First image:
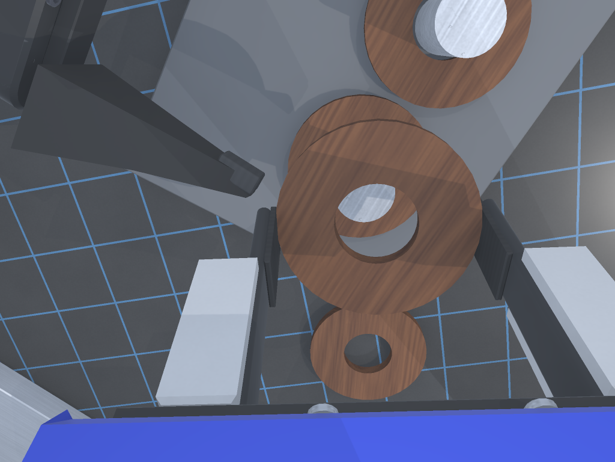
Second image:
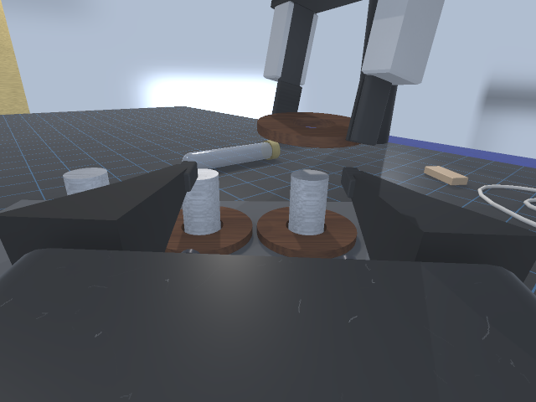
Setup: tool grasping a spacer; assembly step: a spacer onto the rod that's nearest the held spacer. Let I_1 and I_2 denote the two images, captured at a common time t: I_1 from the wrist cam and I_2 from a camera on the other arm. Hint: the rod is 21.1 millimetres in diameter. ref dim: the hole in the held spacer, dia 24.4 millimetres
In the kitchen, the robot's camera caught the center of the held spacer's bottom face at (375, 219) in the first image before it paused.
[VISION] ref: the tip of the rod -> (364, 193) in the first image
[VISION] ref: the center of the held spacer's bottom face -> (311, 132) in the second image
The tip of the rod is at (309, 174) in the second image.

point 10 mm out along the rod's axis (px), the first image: (366, 202)
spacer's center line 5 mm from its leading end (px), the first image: (376, 224)
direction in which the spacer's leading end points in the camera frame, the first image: [0.13, -0.35, 0.93]
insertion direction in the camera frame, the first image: [0.06, -0.38, 0.92]
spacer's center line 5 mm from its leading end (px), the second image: (312, 122)
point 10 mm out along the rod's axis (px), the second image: (311, 157)
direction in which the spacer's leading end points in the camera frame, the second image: [-0.03, 0.90, 0.44]
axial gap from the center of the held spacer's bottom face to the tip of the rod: 23 mm
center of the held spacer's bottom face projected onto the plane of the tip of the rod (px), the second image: (308, 173)
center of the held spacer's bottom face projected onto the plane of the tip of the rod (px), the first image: (370, 195)
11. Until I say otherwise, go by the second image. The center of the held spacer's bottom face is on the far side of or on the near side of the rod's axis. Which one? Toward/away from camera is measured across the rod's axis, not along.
far side
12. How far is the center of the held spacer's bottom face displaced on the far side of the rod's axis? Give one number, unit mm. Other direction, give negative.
+2
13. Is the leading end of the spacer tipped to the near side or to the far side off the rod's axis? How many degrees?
far side, 4°
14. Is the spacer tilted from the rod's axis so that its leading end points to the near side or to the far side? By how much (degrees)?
far side, 4°
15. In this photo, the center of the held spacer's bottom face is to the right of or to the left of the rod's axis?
left
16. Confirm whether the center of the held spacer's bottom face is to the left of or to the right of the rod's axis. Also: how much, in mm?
left, 1 mm
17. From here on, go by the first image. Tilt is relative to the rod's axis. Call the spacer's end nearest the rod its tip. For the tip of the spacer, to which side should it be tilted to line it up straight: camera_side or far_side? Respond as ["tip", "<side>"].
["tip", "camera_side"]
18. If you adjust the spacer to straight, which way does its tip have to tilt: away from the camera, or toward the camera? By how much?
Toward the camera, 3 degrees
